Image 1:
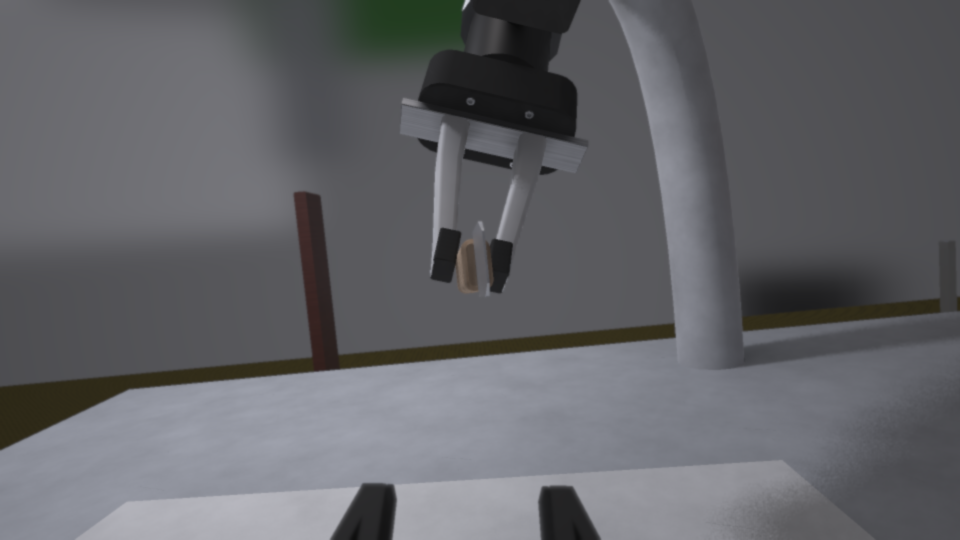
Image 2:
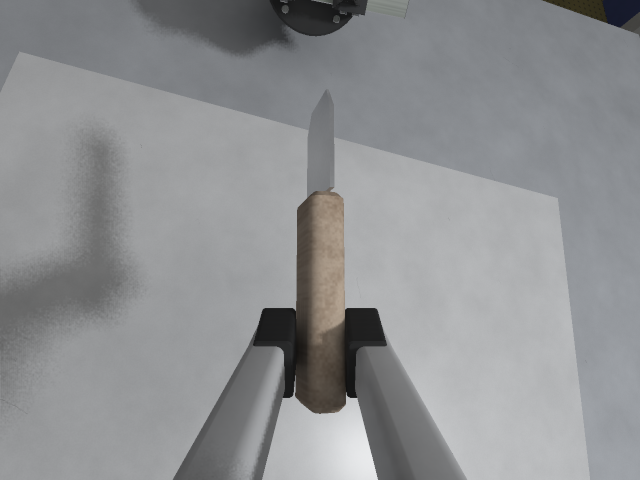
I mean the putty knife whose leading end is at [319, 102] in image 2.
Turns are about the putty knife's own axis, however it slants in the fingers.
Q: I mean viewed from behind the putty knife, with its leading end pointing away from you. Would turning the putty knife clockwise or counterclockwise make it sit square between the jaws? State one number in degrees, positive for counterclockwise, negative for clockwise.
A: 17
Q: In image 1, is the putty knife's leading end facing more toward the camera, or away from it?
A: Toward
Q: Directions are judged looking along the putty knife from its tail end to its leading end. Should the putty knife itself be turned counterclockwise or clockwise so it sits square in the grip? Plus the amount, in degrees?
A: Counterclockwise, 17°
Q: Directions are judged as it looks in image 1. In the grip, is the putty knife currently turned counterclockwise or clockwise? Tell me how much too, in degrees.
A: Counterclockwise, 17°
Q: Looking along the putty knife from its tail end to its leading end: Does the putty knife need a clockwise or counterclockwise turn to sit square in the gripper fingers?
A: Counterclockwise
